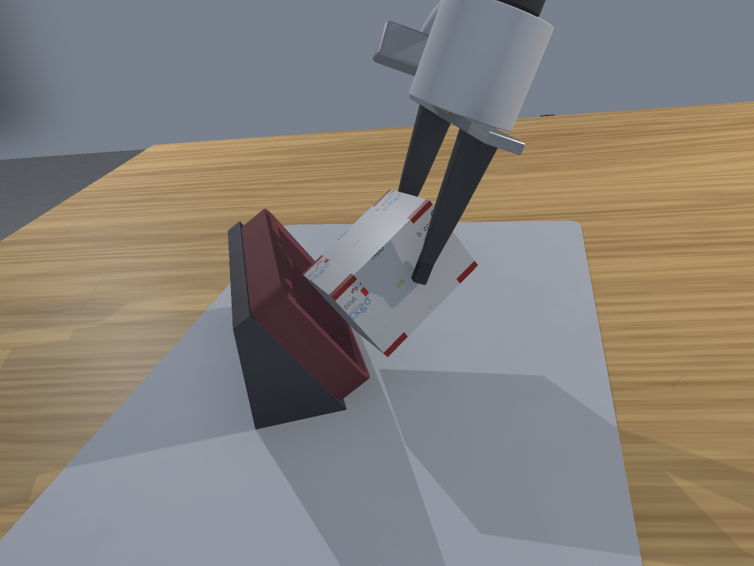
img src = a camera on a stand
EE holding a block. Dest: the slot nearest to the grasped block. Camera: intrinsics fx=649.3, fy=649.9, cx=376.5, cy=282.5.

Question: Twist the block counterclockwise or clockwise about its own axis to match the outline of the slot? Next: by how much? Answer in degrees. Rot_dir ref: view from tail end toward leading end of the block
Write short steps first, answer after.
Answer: Across its leading end, its midline runs from (315, 284) to (369, 342)
Matched to the slot, that would run from (315, 284) to (369, 342)
So it's rolled about 0°
So: 0 deg
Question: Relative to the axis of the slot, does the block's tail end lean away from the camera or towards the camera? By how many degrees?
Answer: away, 13 deg
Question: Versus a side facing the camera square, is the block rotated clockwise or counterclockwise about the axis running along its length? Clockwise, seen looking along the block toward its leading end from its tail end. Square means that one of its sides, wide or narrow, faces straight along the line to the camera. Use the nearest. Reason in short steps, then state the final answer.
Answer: Across its leading end, its midline runs from (315, 284) to (369, 342)
Square to the camera, that would run from (312, 283) to (374, 345)
So it's rolled about 27° counterclockwise
So: counterclockwise
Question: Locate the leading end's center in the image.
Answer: (343, 314)
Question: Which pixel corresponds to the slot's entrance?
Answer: (323, 313)
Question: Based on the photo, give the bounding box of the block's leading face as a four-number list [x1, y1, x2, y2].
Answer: [301, 274, 387, 357]
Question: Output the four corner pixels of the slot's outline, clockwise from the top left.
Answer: (287, 261), (344, 322), (362, 368), (298, 302)
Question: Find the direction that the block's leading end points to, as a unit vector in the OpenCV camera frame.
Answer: [-0.70, 0.70, -0.13]
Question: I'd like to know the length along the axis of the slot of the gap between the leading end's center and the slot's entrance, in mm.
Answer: 9.0 mm
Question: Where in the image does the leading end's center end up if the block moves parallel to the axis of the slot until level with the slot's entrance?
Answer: (331, 323)
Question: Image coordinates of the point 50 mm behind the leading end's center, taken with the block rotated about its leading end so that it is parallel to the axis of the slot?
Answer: (409, 262)
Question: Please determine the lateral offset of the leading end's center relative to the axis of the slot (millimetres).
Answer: 7.7 mm
